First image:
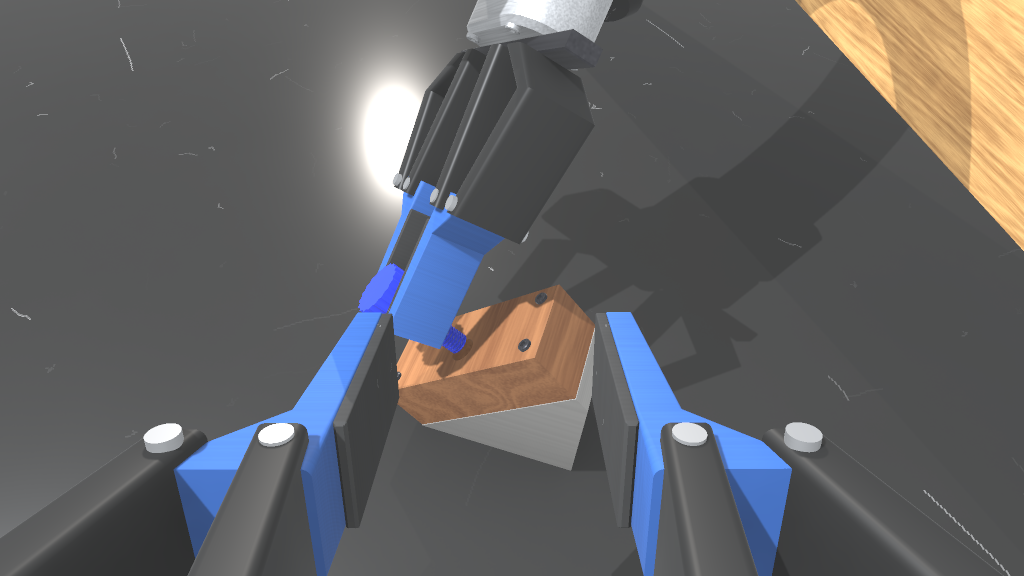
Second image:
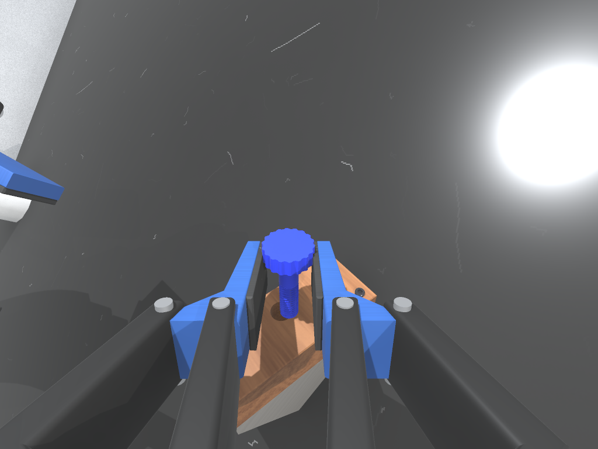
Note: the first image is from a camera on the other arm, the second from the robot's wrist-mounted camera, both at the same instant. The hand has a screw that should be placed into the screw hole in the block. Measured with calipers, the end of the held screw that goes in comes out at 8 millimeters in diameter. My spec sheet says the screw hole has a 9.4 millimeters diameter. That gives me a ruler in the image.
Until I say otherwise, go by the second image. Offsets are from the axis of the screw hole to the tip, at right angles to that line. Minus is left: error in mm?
3.4 mm
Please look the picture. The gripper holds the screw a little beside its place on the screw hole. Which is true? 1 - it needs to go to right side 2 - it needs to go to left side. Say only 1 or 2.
2
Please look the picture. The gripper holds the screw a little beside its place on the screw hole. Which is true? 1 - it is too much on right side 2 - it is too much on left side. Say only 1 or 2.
1
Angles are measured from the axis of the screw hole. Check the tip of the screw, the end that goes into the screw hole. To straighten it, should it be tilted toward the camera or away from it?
Away from it
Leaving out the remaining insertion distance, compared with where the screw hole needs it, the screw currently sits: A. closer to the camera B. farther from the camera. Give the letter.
A
